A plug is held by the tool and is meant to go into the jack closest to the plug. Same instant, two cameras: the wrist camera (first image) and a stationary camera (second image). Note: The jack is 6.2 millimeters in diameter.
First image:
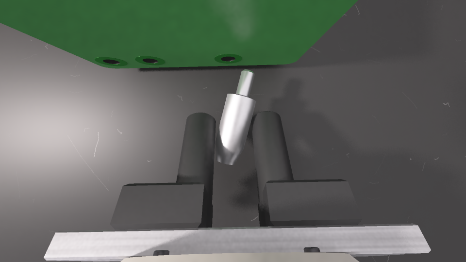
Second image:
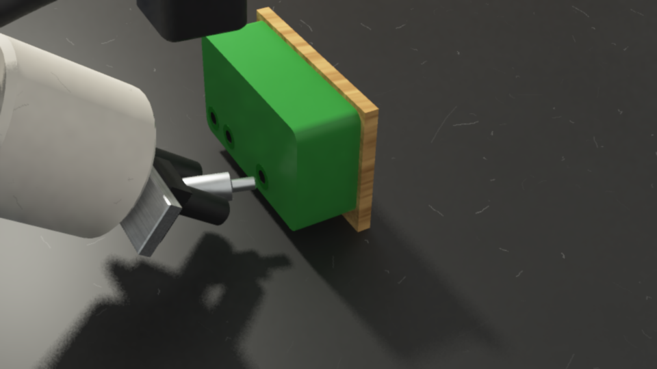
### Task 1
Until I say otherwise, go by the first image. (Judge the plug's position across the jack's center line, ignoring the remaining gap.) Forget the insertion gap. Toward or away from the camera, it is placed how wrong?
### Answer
Too much toward the camera
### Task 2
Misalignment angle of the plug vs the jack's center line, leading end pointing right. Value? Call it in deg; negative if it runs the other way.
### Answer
15.8
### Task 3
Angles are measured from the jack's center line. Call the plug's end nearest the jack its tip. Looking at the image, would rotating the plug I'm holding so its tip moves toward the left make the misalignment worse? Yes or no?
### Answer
No
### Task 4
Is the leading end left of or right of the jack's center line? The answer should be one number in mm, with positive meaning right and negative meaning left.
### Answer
8.3
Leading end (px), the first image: [248, 71]
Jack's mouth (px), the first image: [228, 58]
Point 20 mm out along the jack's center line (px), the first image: [229, 105]
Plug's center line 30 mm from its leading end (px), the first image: [230, 143]
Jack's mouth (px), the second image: [262, 176]
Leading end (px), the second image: [256, 182]
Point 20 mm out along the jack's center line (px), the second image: [219, 190]
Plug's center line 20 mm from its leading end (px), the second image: [208, 189]
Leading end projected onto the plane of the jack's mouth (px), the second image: [270, 178]
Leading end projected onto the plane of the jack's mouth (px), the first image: [248, 54]
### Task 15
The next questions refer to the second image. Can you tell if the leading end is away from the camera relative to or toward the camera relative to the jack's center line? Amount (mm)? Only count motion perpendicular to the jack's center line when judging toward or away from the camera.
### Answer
Toward, 9.5 mm
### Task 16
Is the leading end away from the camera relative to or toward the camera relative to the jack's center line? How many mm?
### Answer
Toward, 9.5 mm
